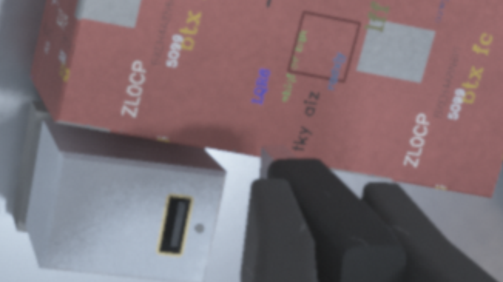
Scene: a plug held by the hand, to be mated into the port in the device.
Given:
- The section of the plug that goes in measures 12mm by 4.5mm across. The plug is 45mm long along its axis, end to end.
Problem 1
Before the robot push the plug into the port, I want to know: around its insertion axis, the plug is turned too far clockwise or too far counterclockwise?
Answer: Too far counterclockwise
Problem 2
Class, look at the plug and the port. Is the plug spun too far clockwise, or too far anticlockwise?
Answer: anticlockwise
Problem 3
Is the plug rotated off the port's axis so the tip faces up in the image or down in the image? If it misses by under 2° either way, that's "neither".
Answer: Up
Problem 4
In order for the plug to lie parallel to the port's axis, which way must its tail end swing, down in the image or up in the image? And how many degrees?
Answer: Up, 2.5°
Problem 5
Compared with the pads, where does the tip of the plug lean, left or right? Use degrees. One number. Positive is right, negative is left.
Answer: -5.5
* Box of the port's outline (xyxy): [158, 195, 191, 254]
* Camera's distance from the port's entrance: 21.6 cm
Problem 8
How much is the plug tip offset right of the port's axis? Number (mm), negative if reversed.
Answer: 11.6
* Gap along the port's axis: 21.3 mm
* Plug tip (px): (270, 176)
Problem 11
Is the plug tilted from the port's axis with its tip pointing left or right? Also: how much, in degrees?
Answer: Right, 2.1°
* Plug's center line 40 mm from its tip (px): (356, 276)
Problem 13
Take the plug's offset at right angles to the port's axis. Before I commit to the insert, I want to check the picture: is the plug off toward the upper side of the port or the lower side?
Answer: It's off toward the upper side in the picture.
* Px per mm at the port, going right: 4.8
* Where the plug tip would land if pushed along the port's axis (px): (233, 142)
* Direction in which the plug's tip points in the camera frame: [-0.08, -0.25, 0.96]
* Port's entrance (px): (175, 225)
